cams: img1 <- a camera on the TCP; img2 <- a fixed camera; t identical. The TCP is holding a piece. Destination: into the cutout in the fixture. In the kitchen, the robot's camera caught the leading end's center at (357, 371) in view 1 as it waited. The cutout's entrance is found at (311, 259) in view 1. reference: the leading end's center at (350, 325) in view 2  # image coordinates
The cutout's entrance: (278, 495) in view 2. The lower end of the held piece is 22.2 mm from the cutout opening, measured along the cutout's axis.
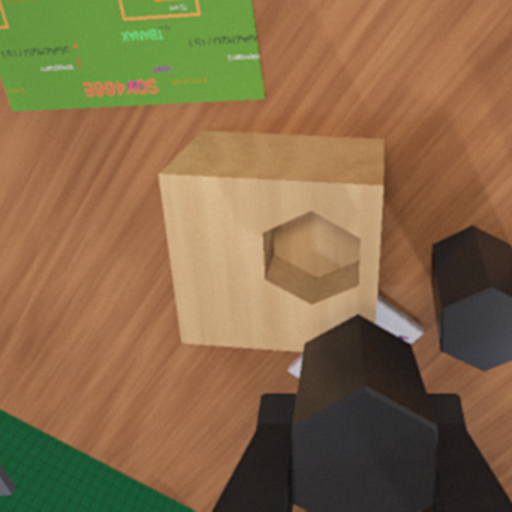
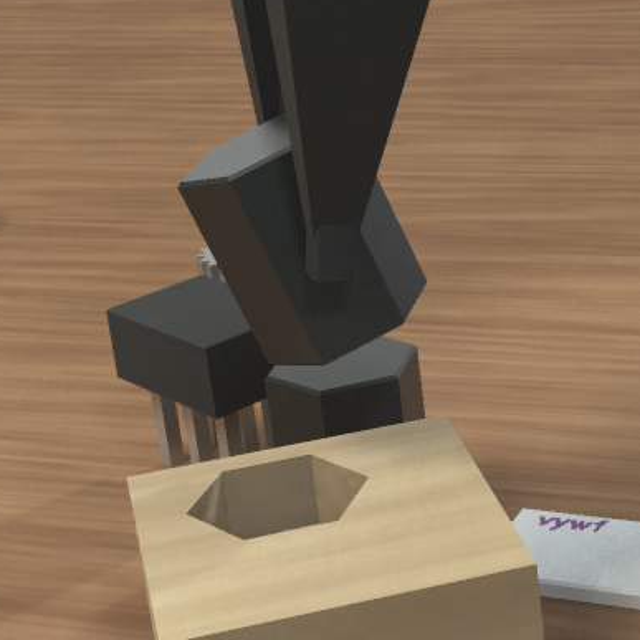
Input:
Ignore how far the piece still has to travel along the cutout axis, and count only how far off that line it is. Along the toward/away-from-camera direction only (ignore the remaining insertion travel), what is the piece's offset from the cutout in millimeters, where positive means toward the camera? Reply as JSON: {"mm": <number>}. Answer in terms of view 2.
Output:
{"mm": -17}
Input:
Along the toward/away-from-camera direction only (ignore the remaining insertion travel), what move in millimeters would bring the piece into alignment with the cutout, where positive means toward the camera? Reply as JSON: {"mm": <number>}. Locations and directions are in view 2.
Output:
{"mm": 17}
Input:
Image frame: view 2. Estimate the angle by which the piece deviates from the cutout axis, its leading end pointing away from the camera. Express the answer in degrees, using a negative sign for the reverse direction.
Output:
-3
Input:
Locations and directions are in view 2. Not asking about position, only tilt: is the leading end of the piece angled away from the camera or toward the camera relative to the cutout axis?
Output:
Toward
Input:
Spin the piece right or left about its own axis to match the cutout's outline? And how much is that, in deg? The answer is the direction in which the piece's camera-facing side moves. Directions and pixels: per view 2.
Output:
Left, 1°
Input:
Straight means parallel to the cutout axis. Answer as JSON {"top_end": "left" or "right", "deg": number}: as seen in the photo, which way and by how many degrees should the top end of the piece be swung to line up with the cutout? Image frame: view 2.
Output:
{"top_end": "right", "deg": 18}
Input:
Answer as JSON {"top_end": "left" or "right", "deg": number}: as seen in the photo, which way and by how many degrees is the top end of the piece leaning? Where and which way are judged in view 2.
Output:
{"top_end": "left", "deg": 18}
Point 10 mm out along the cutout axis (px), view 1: (306, 280)
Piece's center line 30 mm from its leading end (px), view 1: (363, 446)
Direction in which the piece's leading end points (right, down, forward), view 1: [-0.01, -0.11, 0.99]
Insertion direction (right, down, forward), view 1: [0.08, -0.40, 0.91]
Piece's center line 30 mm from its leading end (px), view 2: (274, 175)
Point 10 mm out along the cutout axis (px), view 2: (270, 441)
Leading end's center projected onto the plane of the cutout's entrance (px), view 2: (365, 440)
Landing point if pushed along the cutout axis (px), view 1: (361, 314)
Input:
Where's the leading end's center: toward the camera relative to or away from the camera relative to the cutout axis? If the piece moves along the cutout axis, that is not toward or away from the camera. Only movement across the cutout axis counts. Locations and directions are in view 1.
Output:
Away
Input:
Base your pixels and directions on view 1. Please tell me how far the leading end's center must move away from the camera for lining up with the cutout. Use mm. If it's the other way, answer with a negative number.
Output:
-16
